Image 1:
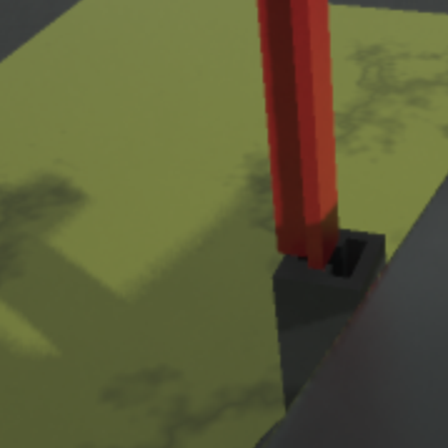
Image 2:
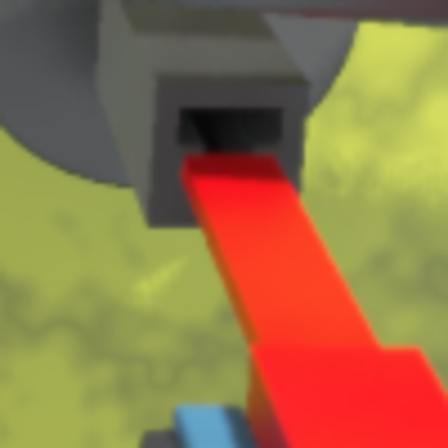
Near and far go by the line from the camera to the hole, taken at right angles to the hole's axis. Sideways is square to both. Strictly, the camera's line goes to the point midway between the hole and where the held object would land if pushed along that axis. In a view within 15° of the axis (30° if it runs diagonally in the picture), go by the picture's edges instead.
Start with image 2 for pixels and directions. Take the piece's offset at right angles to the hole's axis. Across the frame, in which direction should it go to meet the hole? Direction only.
right
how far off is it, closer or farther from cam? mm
farther, 3 mm
